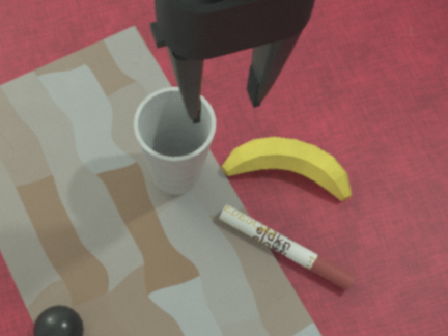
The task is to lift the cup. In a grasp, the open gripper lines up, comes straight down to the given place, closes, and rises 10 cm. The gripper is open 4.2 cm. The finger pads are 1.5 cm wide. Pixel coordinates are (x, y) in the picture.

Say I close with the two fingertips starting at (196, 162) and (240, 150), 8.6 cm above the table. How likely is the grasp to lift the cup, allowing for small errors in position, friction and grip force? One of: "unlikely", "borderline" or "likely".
unlikely
